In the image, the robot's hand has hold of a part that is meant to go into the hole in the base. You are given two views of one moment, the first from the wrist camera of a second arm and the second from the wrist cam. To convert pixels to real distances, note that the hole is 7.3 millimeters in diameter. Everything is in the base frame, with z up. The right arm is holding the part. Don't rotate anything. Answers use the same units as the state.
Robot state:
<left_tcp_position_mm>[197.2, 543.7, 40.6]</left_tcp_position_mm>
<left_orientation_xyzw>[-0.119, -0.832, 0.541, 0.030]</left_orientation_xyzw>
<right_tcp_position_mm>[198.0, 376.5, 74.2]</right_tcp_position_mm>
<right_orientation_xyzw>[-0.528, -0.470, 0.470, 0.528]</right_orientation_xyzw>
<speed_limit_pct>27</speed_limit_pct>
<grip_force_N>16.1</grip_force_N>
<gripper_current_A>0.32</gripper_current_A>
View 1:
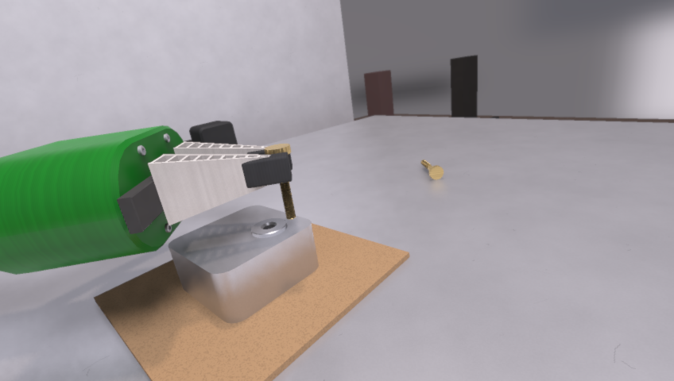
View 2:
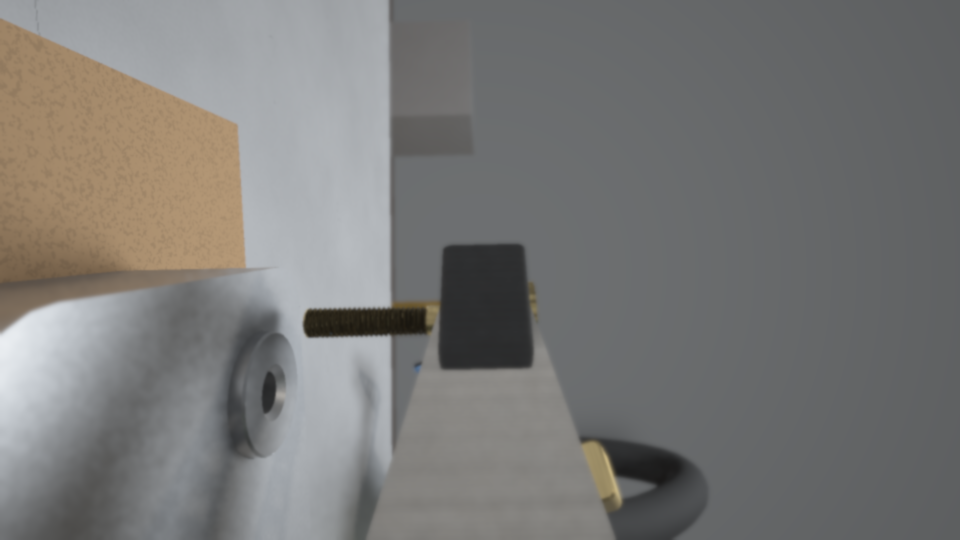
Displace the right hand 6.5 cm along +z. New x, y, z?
[198.0, 376.5, 139.2]
